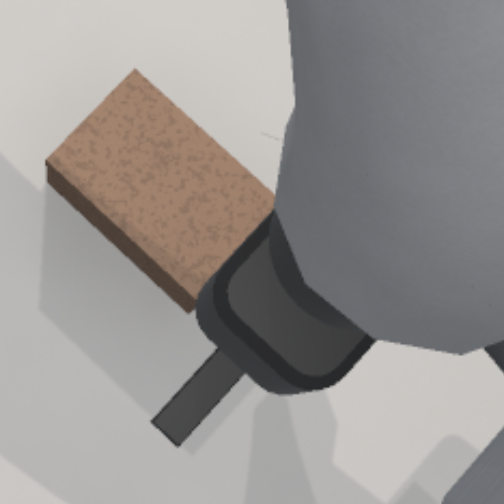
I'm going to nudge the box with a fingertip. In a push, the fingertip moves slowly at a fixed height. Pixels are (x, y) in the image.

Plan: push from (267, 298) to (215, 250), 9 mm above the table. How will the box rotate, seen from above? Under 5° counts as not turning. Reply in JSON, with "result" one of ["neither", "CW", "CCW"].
{"result": "neither"}
